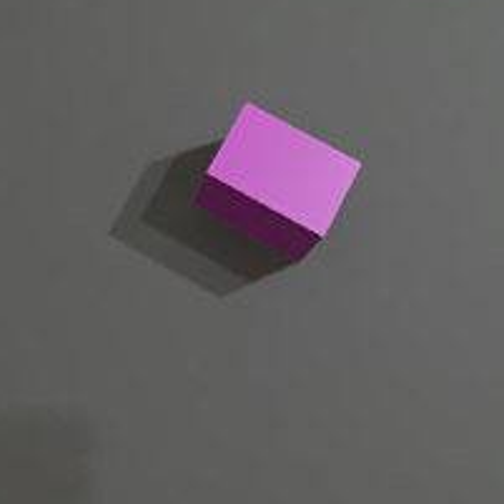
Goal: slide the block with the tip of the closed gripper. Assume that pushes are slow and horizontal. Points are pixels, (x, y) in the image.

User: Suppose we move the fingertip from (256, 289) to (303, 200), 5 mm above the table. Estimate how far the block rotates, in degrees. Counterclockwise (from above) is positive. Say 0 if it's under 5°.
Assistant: 43
